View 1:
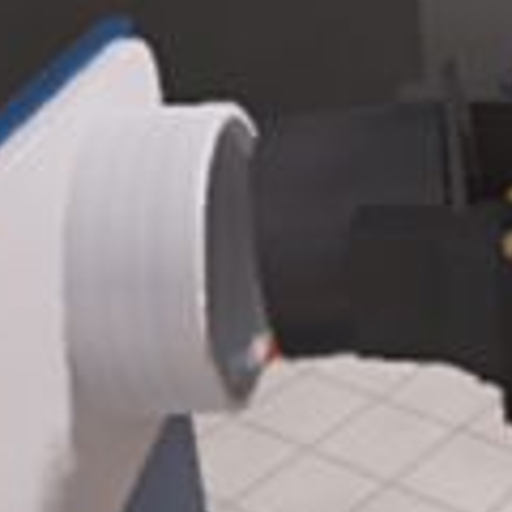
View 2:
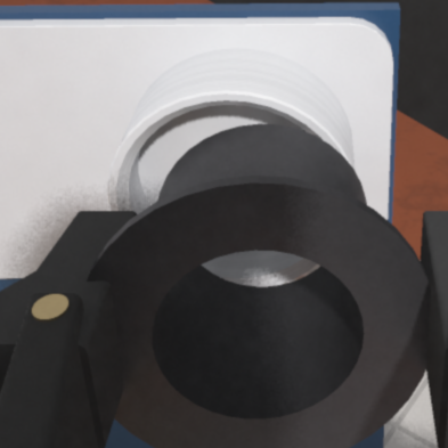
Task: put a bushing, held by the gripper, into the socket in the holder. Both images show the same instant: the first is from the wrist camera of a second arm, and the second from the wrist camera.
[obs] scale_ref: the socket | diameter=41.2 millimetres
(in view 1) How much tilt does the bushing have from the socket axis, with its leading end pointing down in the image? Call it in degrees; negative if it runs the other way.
4
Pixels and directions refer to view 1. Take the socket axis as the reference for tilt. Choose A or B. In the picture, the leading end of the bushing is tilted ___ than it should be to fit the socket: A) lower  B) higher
A
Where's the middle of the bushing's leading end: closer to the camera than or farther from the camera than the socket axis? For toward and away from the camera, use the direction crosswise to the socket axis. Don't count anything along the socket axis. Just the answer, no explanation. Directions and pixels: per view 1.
farther
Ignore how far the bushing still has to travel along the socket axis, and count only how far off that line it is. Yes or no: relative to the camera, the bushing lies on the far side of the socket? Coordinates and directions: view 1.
Yes
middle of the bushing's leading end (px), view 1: (279, 240)
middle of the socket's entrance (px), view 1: (240, 257)
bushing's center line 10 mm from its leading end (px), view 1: (340, 233)
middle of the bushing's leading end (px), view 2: (263, 218)
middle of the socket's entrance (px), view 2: (233, 202)
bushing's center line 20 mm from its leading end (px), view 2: (260, 286)
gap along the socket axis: 5.0 mm
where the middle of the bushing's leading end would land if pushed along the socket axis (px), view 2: (264, 202)
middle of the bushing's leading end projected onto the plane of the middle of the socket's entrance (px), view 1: (249, 241)
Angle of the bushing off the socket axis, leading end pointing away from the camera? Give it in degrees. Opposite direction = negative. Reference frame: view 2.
4
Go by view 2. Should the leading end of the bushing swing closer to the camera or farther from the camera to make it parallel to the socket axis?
closer
